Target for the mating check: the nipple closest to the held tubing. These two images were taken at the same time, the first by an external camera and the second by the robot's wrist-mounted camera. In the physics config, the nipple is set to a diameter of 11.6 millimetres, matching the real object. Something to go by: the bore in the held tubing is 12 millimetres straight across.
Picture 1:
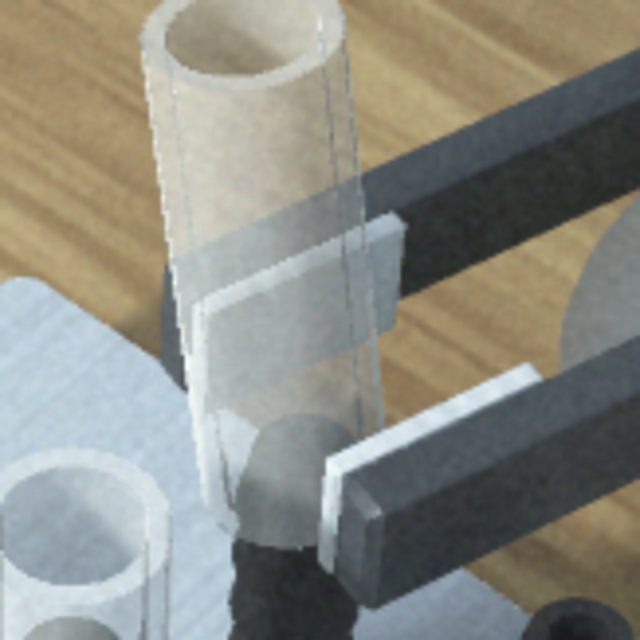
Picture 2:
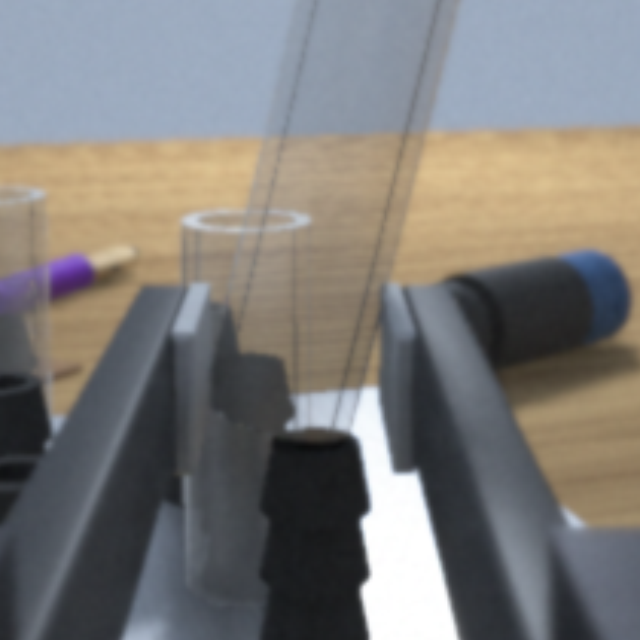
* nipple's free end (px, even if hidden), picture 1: [305, 454]
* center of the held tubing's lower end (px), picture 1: [297, 488]
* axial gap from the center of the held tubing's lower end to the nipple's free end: 2 mm
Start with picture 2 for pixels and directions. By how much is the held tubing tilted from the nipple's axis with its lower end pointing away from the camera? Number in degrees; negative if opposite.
0
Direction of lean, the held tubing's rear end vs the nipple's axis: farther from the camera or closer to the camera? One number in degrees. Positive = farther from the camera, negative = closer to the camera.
0
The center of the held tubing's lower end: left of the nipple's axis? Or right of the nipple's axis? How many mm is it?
left, 4 mm
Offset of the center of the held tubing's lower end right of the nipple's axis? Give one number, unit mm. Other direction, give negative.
-4
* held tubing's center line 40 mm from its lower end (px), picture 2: [370, 30]
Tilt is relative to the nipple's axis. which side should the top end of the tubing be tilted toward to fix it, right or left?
left
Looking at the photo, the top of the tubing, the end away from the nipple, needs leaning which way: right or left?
left
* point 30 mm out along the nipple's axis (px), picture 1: [323, 214]
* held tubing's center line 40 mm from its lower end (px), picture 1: [250, 95]
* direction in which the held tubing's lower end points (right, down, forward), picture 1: [0.10, 0.75, 0.66]
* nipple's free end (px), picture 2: [316, 442]
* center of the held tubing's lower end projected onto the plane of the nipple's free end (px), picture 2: [277, 430]
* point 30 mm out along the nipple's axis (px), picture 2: [316, 143]
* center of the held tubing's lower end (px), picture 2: [277, 412]
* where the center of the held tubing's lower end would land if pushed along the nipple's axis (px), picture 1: [296, 502]
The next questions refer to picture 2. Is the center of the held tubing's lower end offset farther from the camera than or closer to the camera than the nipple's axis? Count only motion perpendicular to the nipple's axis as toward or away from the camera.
farther
